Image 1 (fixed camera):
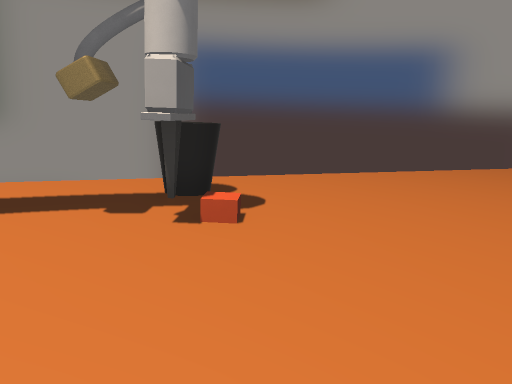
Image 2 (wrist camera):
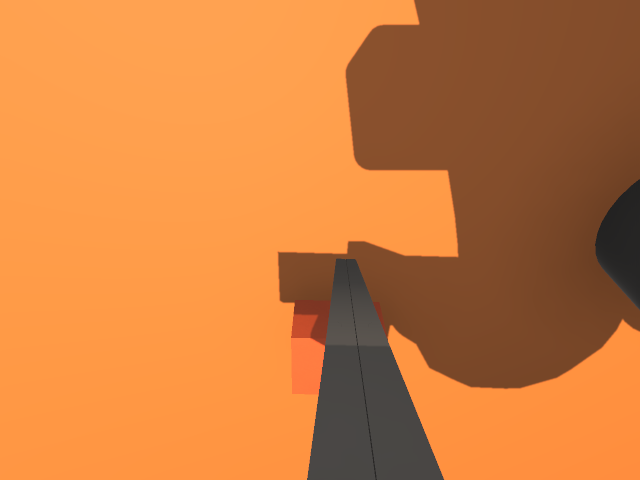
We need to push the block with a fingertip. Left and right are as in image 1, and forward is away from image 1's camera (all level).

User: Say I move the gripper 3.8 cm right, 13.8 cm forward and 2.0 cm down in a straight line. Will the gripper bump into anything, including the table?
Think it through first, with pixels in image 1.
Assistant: Path of the gripper's tip: [171, 197] to [223, 192]
Height above the table: 1.7 cm to -0.3 cm
After 3.6 cm, the body of the gripper hits the cup at [191, 123].
Answer: Yes
